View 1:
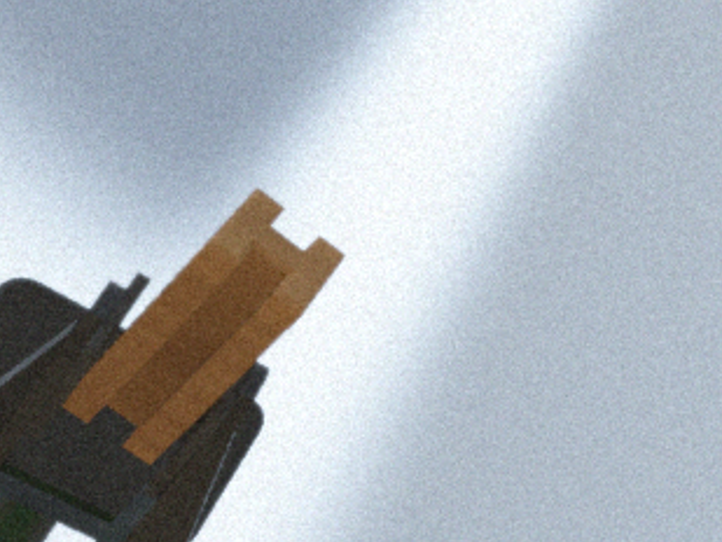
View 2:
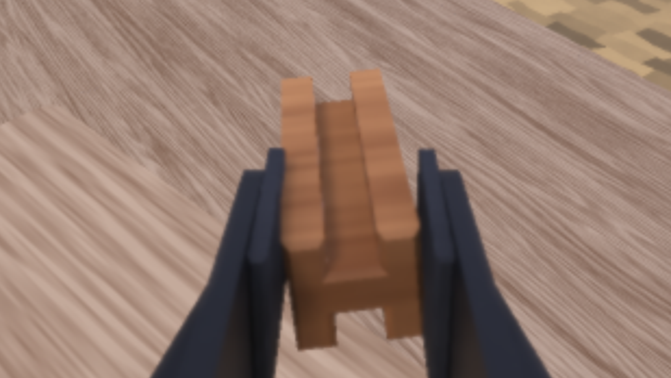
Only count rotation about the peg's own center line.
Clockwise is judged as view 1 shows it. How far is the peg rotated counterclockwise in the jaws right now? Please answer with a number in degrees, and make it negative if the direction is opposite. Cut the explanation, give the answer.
-5

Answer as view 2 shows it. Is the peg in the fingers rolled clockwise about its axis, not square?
No

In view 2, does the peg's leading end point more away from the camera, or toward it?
Away

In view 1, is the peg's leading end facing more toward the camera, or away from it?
Toward
